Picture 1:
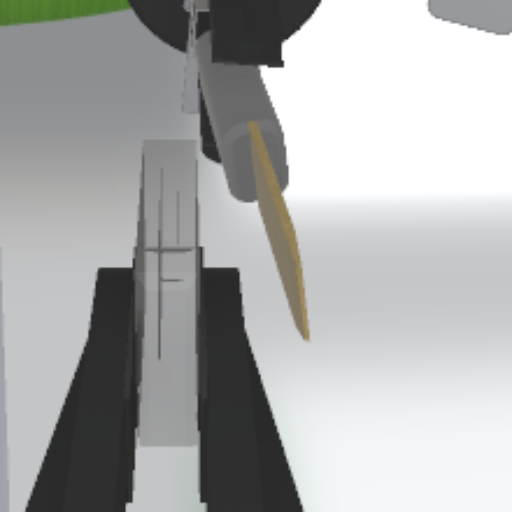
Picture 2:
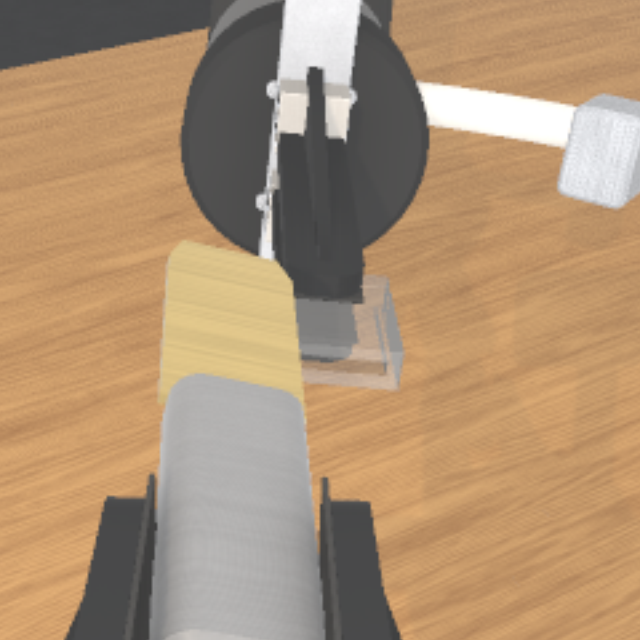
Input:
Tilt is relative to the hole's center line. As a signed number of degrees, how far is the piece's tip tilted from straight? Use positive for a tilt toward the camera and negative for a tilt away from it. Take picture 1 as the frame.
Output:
-3°
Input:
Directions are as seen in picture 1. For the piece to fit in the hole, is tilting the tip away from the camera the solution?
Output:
No
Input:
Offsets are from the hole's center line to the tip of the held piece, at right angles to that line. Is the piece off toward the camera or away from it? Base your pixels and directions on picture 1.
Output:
away
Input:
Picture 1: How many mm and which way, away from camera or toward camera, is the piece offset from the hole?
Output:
24.1 mm away from the camera.
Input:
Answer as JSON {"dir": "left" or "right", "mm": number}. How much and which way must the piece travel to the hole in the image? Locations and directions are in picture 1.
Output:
{"dir": "left", "mm": 22.0}
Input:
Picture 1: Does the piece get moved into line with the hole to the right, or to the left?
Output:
left
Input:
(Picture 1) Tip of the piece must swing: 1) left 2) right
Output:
1
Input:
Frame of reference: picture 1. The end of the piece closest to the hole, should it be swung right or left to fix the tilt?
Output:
It should be swung left.
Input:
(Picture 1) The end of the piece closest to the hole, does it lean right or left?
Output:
It leans right.
